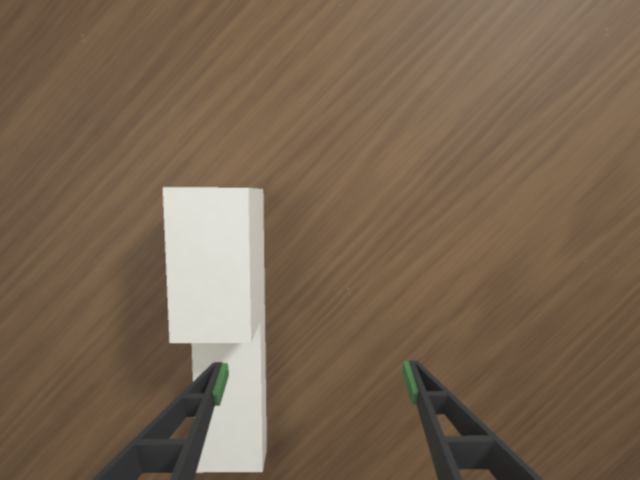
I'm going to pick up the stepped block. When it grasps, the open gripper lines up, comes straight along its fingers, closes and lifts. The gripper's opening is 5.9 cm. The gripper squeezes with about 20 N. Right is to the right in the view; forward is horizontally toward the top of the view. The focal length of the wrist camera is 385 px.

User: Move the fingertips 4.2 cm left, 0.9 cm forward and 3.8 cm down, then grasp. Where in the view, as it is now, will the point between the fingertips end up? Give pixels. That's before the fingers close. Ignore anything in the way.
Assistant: [219, 308]

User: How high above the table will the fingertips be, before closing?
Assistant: 2.1 cm

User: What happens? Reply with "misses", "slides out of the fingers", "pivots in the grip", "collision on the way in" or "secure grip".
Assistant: secure grip

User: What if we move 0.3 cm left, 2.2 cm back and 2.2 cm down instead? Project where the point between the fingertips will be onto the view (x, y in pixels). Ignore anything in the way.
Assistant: [307, 395]
